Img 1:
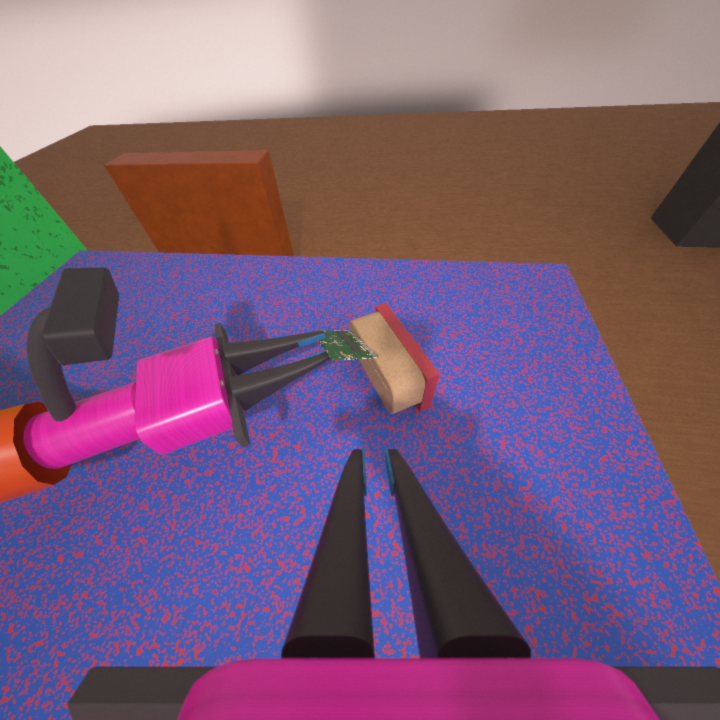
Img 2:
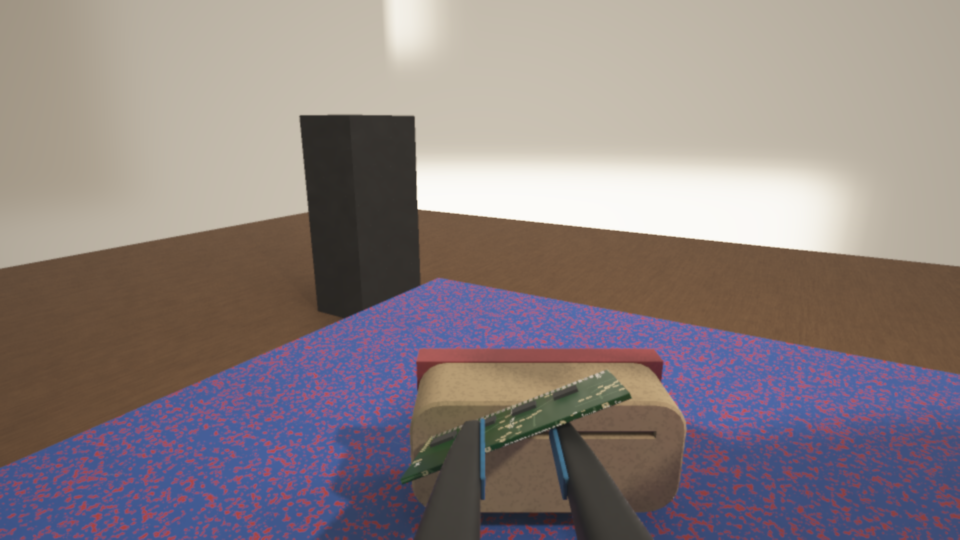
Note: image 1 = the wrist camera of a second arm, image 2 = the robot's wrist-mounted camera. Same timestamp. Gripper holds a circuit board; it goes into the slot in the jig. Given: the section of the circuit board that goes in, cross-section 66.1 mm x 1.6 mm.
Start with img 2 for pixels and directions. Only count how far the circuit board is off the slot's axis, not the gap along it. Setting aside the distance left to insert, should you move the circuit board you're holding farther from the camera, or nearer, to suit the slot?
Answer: Farther
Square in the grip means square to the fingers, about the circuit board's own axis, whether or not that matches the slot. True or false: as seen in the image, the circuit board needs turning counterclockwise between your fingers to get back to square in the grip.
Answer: False
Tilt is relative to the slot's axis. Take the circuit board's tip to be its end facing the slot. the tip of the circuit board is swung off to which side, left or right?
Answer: right
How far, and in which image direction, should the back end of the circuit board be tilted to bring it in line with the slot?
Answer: 2° to the right
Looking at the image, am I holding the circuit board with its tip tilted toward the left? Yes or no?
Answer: No
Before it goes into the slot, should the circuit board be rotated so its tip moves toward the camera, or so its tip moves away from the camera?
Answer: It should be rotated so its tip moves toward the camera.
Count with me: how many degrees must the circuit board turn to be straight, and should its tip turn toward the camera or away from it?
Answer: 19 degrees, toward the camera.
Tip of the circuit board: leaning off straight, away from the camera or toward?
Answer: Away
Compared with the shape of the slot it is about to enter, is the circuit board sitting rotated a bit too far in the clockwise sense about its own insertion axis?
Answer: No
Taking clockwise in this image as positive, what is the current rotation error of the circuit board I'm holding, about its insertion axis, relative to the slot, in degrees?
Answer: -23°
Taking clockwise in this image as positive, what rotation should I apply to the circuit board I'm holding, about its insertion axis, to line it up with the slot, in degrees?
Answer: +23°
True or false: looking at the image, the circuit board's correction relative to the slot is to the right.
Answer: True
